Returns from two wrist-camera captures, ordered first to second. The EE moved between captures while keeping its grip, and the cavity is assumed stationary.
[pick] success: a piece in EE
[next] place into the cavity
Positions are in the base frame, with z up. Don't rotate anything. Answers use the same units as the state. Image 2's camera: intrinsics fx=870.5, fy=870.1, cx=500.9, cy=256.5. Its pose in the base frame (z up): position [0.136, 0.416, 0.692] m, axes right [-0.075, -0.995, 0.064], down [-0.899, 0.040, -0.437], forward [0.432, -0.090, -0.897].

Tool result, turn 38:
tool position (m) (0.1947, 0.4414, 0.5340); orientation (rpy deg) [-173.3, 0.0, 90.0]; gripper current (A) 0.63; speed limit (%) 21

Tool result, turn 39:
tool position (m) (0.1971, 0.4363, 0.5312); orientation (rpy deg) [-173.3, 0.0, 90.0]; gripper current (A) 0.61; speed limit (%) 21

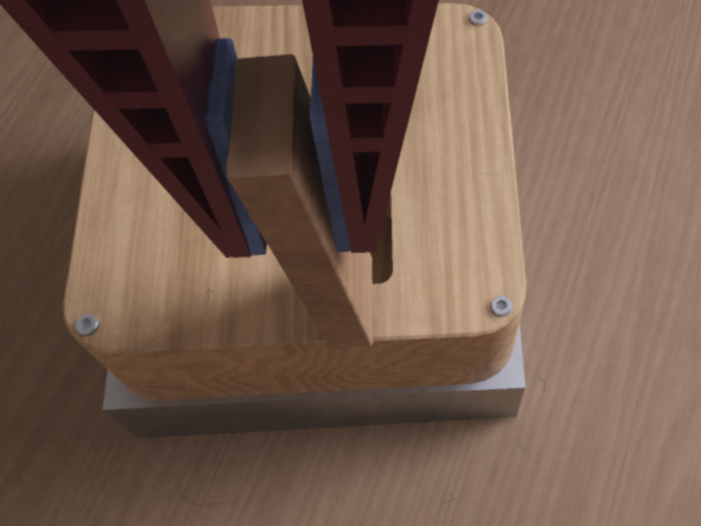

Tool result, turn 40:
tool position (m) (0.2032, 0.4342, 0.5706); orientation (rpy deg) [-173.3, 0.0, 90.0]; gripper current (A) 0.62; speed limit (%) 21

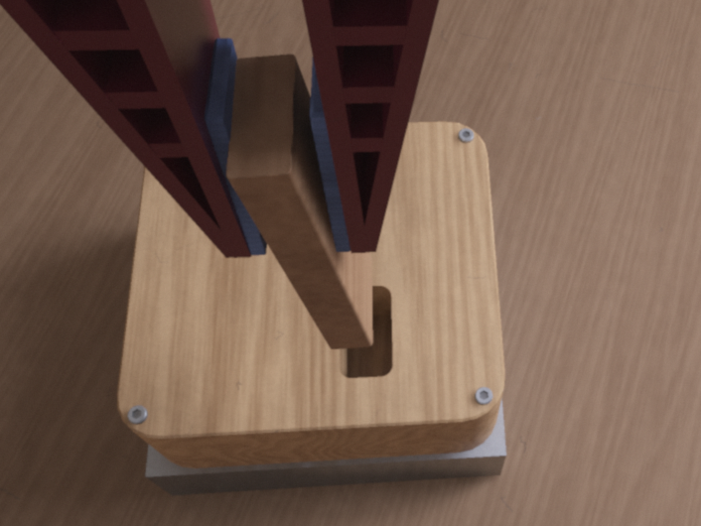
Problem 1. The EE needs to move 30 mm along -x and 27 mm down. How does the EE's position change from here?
(-0.0300, 0.0000, -0.0270)
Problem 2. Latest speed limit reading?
21%
